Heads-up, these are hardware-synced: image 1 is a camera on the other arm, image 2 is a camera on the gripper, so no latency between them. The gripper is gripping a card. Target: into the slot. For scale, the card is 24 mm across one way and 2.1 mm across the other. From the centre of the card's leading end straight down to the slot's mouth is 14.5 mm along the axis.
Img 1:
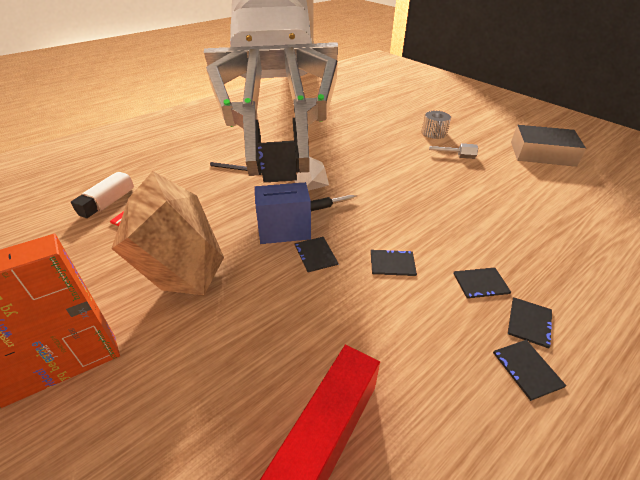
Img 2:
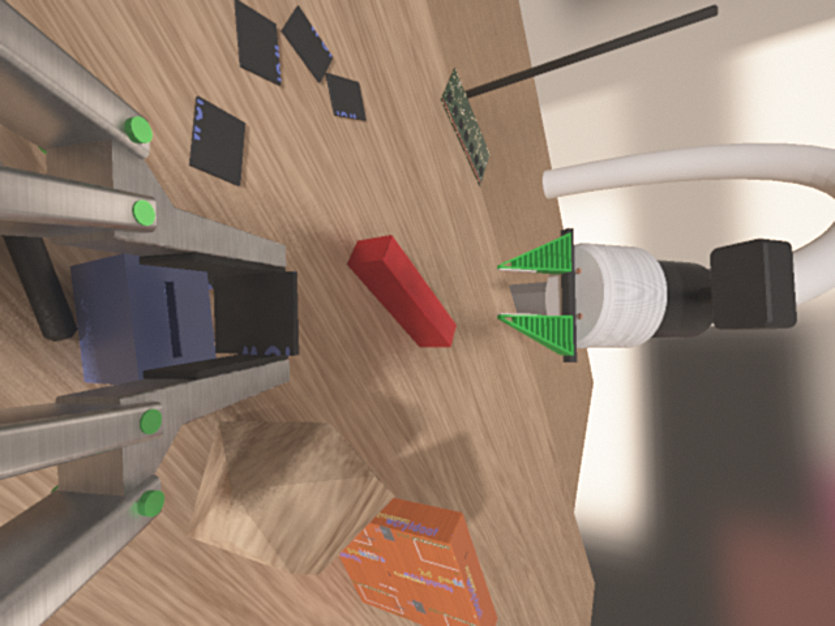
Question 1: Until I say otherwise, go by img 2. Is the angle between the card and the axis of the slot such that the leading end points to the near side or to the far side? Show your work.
If it were straight, the card would be seen about 34° from end-on
It's seen about 40° from end-on
Its back end leans 40 - 34 = 6° to the far side, so its leading end points to the near side
So: Near side
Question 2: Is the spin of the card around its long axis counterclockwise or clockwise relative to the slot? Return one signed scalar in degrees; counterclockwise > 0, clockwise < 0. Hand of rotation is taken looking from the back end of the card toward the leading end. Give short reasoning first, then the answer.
Across its leading end, its midline runs from (215, 277) to (217, 352)
Matched to the slot, that would run from (213, 277) to (219, 352)
So it's rolled about 4° clockwise
So: -4
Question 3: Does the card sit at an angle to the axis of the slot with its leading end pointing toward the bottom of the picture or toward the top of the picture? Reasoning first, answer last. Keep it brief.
Leading end at (216, 315)
30 mm back along its center line: (290, 313)
If it were straight, that would be at (281, 310)
The difference has a component of 3.8 px toward the bottom of the picture
At about 3.53 px/mm, that's 3.8 / 3.53 = 1.1 mm
Its back end leans asin(1.1 / 30) = 2° that way, so its leading end points toward the top of the picture
So: Up
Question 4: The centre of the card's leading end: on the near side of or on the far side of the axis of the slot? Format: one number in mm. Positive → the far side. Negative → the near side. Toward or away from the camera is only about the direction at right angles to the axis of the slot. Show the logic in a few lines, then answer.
Img 2: leading end at (216, 315), slot at (173, 319)
Img 1: leading end at (280, 180), slot at (280, 193)
Let g be the gap along the axis, d the offset away from img 2's camera, and s the offset downward in img 2
s ≈ -0.4 mm
In img 2 it looks 11.9 mm out along the axis: 0.49 g + 0.87 d = 11.9
In img 1 it looks 8.8 mm out along the axis: 0.83 g - 0.56 d - 0.01 s = 8.8
Solving: g = 14.4 mm, d = 5.6 mm
So: 5.6
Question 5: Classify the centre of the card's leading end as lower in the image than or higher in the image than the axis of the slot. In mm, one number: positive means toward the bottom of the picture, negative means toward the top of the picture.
-0.4
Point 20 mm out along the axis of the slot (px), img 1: (278, 170)
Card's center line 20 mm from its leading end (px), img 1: (277, 157)
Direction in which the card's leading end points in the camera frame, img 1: [0.01, 0.67, 0.75]
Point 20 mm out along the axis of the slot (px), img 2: (210, 316)
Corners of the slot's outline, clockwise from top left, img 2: (164, 281), (173, 281), (181, 356), (173, 357)
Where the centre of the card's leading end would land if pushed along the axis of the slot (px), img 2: (190, 316)
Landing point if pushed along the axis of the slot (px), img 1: (281, 197)
